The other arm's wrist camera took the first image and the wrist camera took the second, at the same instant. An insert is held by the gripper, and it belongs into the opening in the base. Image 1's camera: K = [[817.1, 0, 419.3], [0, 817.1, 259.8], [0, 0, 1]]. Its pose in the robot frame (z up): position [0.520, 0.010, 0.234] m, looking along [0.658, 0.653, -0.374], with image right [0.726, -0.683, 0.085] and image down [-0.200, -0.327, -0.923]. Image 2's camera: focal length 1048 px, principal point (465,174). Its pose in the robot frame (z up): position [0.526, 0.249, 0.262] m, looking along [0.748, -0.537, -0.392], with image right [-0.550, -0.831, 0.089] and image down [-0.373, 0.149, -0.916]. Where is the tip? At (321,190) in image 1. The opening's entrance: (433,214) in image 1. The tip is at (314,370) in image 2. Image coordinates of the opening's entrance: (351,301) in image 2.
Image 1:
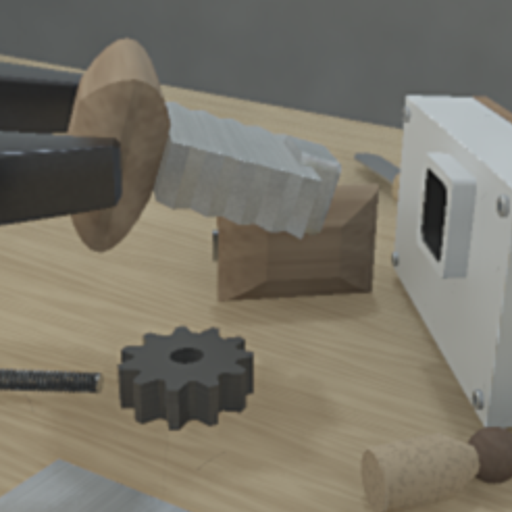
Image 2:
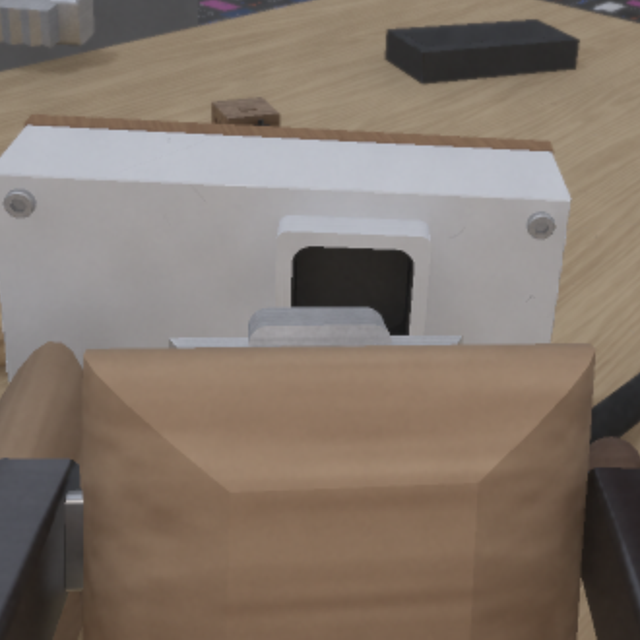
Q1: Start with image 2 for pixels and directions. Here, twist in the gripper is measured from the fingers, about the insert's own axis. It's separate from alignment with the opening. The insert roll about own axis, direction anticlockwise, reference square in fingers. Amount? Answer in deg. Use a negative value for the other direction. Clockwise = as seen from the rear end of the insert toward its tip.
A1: +0.8
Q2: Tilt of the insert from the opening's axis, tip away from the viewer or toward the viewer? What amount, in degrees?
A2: 16.3 degrees away
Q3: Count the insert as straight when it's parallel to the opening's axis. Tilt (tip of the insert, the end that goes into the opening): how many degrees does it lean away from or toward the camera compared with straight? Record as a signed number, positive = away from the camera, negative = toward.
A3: 16.3°
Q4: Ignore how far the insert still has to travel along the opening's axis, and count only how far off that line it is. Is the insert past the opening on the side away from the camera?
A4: No
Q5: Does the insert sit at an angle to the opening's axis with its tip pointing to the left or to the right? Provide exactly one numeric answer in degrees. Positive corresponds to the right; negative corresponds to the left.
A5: -5.3
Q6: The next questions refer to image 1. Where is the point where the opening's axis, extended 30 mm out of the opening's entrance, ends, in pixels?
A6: (328,214)
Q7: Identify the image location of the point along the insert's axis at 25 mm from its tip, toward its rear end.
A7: (234,167)
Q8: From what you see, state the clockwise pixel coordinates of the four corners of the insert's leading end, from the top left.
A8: (324,146), (343,166), (319,236), (302,211)
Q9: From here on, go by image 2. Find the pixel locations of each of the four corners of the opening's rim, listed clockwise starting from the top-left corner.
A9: (295,248), (412,252), (404,351), (292,348)
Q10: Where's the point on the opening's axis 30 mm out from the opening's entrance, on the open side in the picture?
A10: (349,394)
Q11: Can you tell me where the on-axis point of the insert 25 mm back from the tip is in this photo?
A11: (325,427)
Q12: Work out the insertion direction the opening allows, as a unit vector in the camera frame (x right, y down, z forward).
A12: [-0.09, -0.40, 0.91]
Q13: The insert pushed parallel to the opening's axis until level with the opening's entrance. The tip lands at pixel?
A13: (322,276)
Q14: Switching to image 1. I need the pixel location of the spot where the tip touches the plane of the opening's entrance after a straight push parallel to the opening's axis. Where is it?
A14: (429,190)
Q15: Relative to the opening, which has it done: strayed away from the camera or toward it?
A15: away
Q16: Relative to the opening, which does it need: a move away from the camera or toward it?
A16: toward
